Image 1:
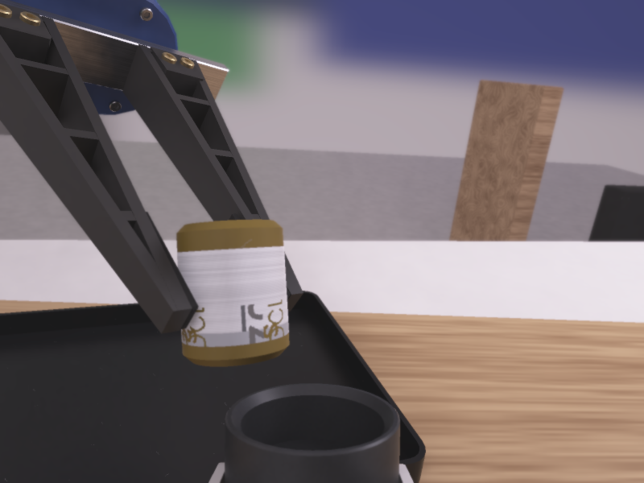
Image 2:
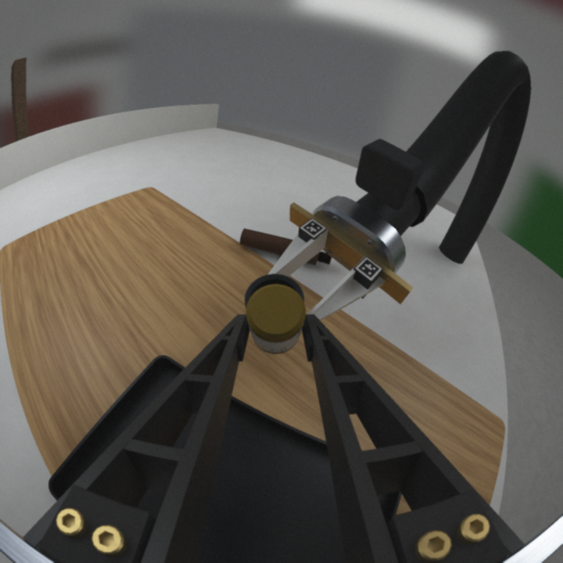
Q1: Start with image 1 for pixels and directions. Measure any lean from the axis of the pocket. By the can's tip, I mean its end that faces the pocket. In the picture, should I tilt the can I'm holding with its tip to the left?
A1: Yes
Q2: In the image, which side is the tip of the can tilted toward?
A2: Right
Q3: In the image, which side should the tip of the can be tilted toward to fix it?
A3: Left
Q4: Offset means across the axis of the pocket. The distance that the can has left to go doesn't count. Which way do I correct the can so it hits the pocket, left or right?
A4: right
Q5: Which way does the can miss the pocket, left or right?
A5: left
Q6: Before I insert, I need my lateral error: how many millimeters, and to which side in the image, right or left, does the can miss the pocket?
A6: 17.8 mm, left
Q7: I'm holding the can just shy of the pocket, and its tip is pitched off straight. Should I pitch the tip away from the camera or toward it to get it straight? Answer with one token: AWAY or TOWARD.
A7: AWAY
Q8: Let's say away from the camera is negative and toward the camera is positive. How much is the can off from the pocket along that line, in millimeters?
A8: -18.7 mm
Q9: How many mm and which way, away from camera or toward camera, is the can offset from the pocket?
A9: 18.7 mm away from the camera.
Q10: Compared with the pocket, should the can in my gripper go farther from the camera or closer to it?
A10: It should go closer to the camera.
